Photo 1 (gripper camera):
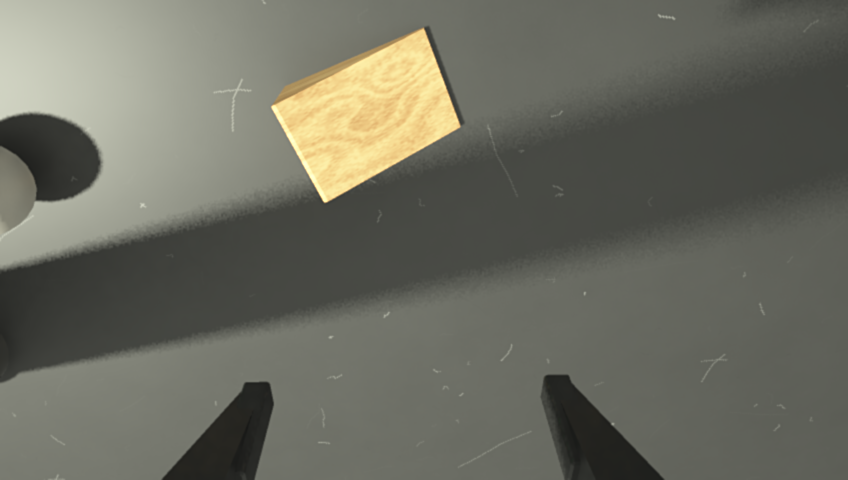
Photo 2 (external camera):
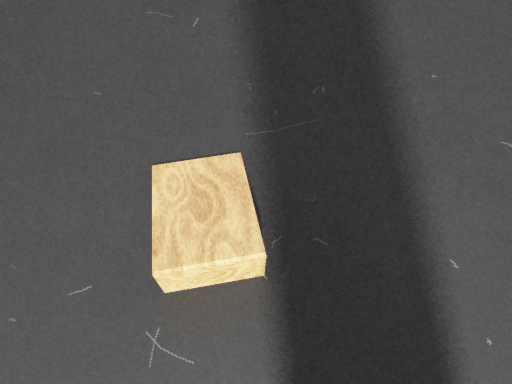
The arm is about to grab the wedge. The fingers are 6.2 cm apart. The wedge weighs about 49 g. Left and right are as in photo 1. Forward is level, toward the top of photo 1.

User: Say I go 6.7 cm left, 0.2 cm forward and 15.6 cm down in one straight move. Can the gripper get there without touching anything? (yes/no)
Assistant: yes
